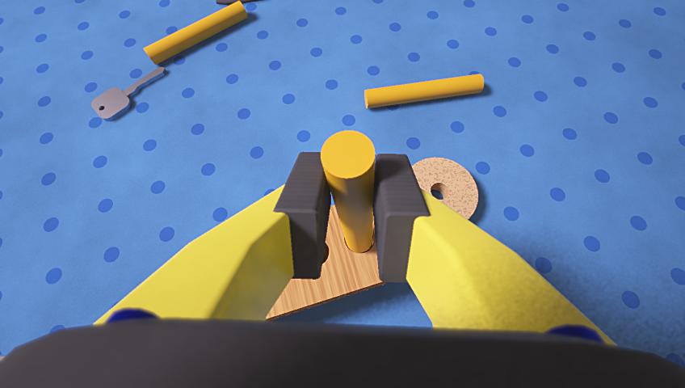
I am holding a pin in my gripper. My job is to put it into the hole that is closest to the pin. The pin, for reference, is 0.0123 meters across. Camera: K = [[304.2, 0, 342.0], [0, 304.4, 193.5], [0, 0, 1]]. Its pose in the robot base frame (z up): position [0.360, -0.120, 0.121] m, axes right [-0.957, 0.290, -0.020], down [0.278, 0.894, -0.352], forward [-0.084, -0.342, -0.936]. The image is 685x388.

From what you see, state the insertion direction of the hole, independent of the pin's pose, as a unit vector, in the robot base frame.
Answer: [0.00, 0.00, -1.00]
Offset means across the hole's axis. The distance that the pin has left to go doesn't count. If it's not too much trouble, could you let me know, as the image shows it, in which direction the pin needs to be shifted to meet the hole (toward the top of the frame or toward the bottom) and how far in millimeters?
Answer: Toward the top of the frame, 1.0 mm
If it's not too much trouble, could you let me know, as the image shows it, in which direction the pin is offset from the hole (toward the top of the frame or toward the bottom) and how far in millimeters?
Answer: Toward the bottom of the frame, 1.0 mm
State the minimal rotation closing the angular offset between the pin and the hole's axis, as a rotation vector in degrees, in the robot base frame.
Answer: [-3, -3, 0]
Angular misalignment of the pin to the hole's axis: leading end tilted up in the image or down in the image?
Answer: down
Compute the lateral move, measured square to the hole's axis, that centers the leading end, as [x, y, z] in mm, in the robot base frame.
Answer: [-0.6, -0.9, 0.0]
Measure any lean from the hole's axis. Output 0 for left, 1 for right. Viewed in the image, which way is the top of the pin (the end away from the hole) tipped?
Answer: 0
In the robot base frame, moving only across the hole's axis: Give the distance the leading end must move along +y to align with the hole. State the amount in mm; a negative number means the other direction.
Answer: -0.9
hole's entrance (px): (359, 237)
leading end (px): (359, 239)
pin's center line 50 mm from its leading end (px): (353, 200)
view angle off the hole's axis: 13°
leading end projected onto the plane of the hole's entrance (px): (359, 239)
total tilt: 4°
